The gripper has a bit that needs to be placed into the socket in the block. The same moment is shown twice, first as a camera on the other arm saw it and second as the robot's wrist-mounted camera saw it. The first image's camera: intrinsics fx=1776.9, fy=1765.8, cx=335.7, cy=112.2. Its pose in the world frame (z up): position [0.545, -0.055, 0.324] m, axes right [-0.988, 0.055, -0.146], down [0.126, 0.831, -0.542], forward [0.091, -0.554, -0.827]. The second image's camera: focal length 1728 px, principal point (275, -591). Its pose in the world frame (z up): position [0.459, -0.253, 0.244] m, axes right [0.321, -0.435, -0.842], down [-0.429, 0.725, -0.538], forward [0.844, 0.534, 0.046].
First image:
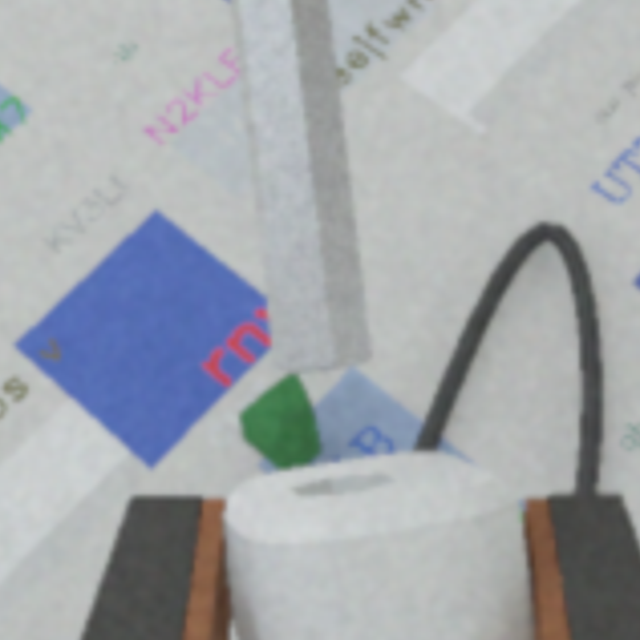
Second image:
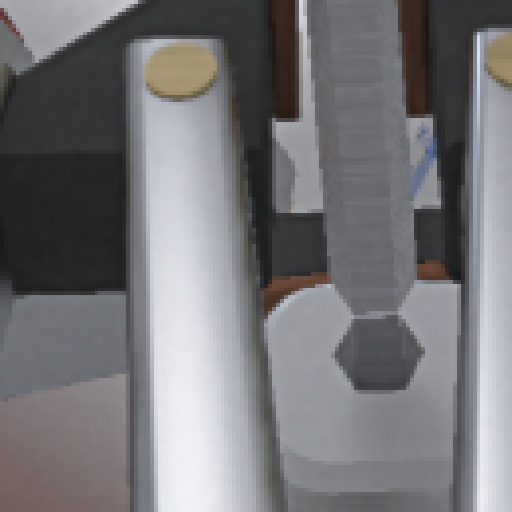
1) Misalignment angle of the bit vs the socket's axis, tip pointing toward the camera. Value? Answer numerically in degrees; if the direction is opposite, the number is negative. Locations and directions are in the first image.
0

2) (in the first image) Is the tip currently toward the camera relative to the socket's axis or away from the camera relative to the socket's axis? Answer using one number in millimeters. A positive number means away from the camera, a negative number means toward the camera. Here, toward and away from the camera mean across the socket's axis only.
-0.1

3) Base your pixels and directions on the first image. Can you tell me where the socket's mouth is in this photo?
(342, 484)

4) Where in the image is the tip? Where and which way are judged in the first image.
(323, 367)

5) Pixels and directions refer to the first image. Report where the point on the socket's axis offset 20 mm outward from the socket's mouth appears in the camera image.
(310, 226)

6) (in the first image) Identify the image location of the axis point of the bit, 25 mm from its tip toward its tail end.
(284, 45)

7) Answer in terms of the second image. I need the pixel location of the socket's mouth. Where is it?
(378, 353)

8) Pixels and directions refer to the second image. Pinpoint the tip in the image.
(373, 283)

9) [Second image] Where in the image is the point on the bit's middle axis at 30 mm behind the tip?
(355, 40)

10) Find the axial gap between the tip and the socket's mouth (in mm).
9.1 mm

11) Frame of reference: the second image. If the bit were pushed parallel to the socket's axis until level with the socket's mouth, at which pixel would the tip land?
(378, 349)

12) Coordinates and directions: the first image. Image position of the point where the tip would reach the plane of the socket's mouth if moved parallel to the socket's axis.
(338, 485)
